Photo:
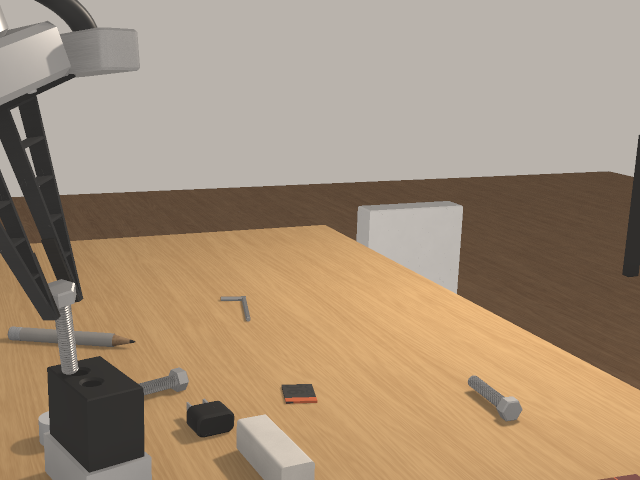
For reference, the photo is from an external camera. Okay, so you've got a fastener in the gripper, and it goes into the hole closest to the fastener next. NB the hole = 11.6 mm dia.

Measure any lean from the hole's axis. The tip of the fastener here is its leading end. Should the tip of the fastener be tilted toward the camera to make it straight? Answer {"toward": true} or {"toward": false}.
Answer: {"toward": true}
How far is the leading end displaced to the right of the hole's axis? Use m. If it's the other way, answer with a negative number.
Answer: -0.0049
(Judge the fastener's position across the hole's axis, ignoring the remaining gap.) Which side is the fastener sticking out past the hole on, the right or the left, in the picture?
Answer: left
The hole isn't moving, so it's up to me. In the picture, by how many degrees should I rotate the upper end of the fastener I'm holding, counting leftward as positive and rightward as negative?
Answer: -4°
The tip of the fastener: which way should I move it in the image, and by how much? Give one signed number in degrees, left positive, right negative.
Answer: 4°
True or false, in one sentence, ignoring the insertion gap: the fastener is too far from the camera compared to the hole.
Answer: False, it is not too far from the camera.
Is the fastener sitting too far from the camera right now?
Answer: No
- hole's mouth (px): (78, 371)
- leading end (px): (70, 369)
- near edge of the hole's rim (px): (78, 374)
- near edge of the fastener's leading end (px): (70, 374)
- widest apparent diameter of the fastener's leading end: 17 px
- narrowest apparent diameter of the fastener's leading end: 10 px
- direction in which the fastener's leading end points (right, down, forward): [-0.04, 0.87, 0.50]
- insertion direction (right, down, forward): [-0.03, 0.97, 0.24]
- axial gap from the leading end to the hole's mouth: 0.0024 m
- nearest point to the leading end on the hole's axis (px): (78, 367)
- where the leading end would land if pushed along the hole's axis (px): (70, 373)
